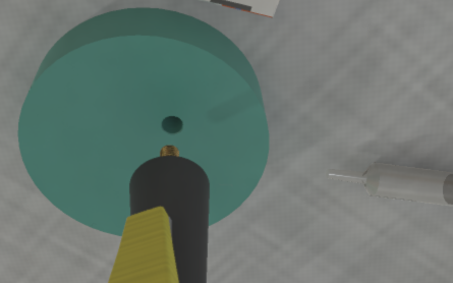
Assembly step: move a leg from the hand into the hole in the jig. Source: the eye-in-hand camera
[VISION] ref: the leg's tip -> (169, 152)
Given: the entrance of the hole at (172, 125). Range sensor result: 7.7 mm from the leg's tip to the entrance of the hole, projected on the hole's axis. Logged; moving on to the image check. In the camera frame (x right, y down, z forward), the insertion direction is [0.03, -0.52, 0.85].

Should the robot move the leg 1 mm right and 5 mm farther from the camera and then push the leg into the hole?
No. That move goes the wrong way. Move the leg 1 mm right and 5 mm closer to the camera. Then guide it straight in.
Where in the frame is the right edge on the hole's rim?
(182, 125)
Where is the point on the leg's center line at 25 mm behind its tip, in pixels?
(169, 207)
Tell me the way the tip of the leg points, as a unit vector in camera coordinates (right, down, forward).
[0.00, -0.51, 0.86]
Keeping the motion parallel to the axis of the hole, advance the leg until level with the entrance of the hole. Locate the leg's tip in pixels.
(170, 137)
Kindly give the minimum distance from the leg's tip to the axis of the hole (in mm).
5 mm
